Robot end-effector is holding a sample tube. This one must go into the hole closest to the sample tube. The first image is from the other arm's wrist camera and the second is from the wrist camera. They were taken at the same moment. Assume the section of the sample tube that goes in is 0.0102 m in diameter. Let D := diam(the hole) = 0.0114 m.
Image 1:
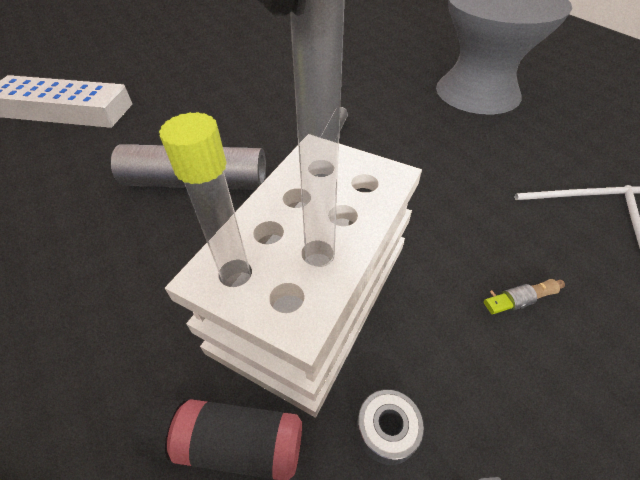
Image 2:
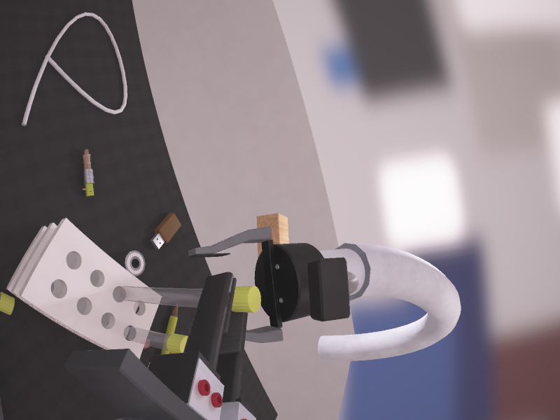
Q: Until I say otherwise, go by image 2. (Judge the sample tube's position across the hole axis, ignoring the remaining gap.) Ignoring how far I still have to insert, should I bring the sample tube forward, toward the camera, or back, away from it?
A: I should bring it forward.
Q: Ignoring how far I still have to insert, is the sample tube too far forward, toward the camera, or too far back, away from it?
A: It's too far back.
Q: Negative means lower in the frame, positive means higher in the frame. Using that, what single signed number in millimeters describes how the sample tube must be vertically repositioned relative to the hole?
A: -1.2 mm
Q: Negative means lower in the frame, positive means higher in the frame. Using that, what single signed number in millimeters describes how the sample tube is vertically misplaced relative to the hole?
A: +1.2 mm
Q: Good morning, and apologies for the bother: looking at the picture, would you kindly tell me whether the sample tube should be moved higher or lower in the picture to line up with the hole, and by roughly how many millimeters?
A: Lower, by 1.2 mm
